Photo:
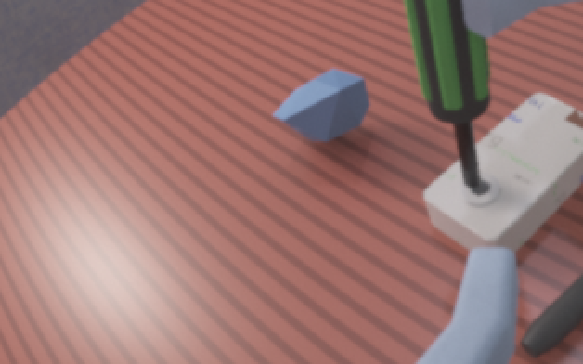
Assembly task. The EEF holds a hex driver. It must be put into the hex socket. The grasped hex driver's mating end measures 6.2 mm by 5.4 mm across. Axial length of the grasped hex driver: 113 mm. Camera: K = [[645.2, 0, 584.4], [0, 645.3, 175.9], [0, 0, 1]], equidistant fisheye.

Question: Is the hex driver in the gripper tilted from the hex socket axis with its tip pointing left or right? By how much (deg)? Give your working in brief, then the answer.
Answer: Tip at [472, 182]
50 mm back along its center line: [455, 74]
If it were straight, that would be at [448, 70]
The difference has a component of 5.7 px right
At about 3.44 px/mm, that's 5.7 / 3.44 = 1.7 mm
Its top leans asin(1.7 / 50) = 2° that way, so its tip points left
Answer: 2 deg left
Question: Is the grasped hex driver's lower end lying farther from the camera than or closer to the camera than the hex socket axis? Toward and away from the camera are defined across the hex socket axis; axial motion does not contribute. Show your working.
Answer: Tip at [472, 182], hex socket at [480, 187]
Gap along the axis ≈ 0.3 mm
Pushed straight in, it lands at [472, 183]
Its miss has a component of 6.0 px farther from the camera
Scale that way ≈ 2.18 px/mm
Offset = 6.0 / 2.18 = 2.8 mm
Answer: Farther
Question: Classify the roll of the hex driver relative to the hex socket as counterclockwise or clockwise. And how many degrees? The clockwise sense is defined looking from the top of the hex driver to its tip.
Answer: Unclear from this view: probably between 23 deg clockwise and 10 deg counterclockwise. I'd look again from closer, or from another side.
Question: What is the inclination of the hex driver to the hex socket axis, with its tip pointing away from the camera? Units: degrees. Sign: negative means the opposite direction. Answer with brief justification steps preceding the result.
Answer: If it were straight, the hex driver would be seen about 42° from end-on
It's seen about 39° from end-on
Its top leans 42 - 39 = 3° closer to the camera, so its tip points farther from the camera
Answer: 3
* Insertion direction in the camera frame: [0.01, 0.66, 0.75]
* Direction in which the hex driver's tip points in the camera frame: [-0.03, 0.63, 0.77]
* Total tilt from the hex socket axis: 3 deg
